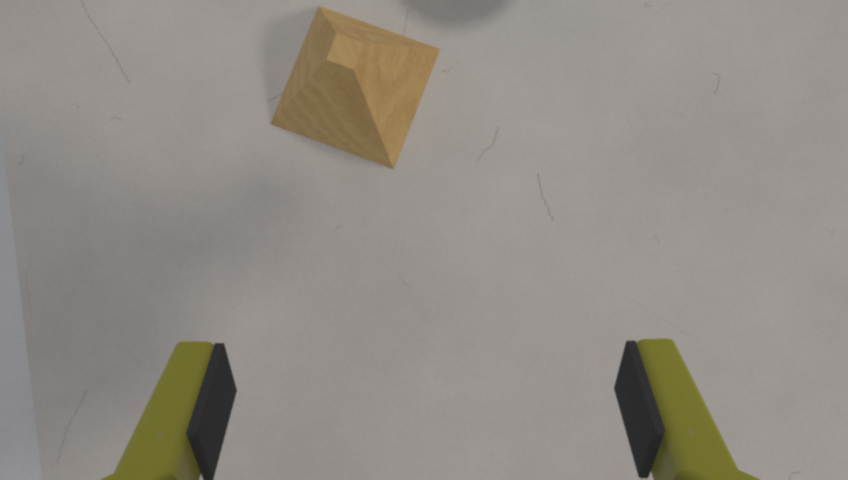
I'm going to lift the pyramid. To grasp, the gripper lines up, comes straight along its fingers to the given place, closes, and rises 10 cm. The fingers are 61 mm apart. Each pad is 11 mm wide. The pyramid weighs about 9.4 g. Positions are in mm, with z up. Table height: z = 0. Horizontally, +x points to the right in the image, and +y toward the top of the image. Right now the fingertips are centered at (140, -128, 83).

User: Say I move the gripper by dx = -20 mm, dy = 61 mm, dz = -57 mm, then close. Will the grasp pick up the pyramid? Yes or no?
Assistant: No
